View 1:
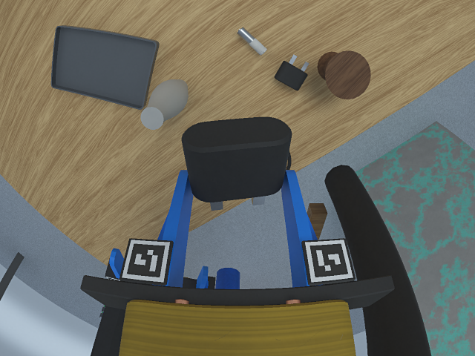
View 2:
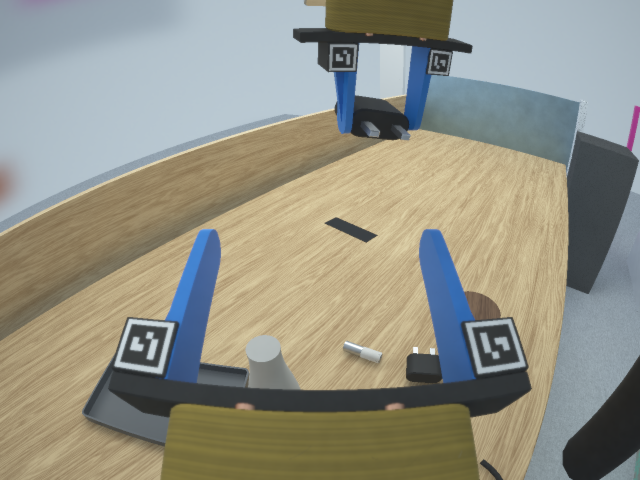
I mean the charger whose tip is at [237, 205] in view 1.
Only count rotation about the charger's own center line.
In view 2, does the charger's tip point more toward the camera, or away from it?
toward
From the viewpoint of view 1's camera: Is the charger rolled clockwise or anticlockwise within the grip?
anticlockwise
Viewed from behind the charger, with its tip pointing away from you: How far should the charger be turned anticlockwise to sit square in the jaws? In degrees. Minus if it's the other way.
-9
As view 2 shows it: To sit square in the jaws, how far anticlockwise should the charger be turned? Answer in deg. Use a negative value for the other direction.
9
